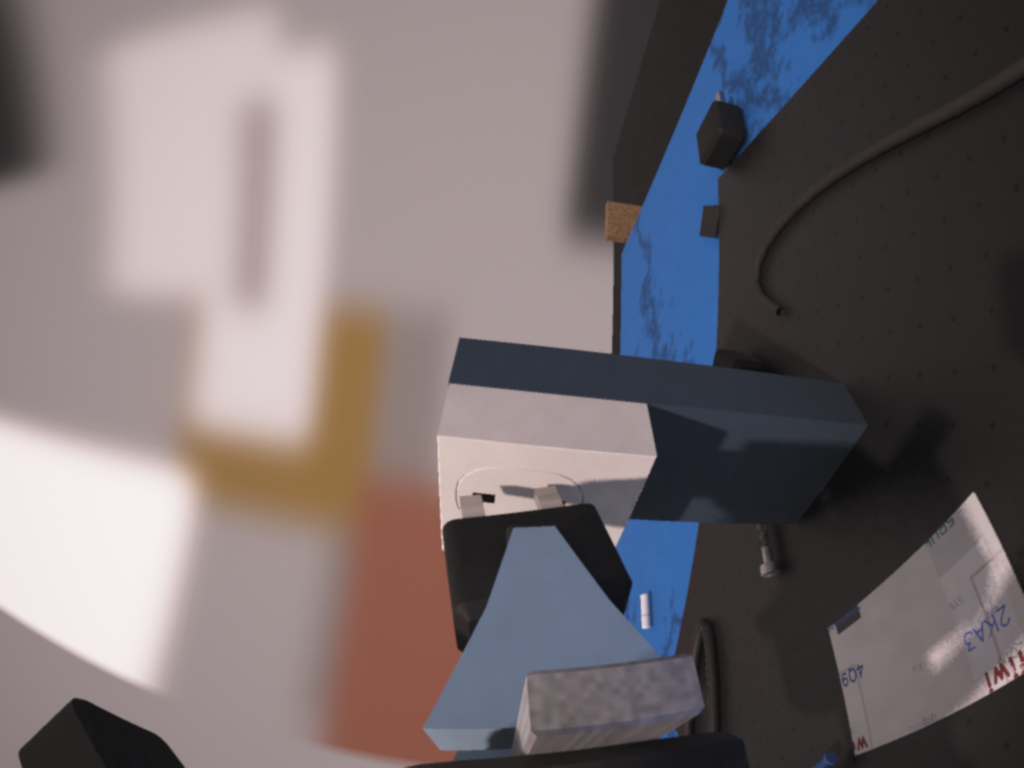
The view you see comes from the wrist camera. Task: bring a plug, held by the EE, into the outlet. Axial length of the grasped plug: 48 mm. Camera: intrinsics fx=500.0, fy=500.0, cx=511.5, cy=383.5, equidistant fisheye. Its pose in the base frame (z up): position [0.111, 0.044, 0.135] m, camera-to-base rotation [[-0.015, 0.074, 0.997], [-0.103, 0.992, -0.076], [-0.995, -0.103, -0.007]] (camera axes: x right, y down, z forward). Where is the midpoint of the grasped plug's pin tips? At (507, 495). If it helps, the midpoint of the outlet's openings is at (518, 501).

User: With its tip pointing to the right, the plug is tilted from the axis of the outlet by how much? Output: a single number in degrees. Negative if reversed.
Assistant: -14
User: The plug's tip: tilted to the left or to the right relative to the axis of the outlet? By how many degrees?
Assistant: 14° left
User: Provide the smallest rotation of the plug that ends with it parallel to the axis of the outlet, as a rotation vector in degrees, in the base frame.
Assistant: [9, 9, -14]
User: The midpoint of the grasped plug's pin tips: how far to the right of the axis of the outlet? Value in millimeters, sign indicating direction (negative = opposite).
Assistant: -3.6
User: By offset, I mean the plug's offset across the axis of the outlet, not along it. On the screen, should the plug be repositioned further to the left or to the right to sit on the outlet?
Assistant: It should be repositioned further to the right.
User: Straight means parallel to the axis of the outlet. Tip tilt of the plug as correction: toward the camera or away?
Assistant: As correction, the tip should be tilted 14° toward the camera.
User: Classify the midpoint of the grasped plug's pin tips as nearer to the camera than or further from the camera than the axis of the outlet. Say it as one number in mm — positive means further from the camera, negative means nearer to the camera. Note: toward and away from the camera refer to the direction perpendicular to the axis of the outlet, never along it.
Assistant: -9.1
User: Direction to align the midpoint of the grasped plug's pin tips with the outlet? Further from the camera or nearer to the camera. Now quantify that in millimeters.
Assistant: 9.1 mm further
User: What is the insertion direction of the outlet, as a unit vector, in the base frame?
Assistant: [0.71, -0.70, 0.00]
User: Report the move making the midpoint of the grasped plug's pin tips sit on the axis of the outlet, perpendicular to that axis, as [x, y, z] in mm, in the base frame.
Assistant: [6.3, 6.3, -3.9]
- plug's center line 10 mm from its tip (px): (514, 518)
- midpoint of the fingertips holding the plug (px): (529, 563)
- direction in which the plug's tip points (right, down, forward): [-0.19, -0.44, 0.88]
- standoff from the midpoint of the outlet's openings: 4.8 mm
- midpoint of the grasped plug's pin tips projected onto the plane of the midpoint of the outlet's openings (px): (508, 482)
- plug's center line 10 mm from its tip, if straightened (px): (505, 523)
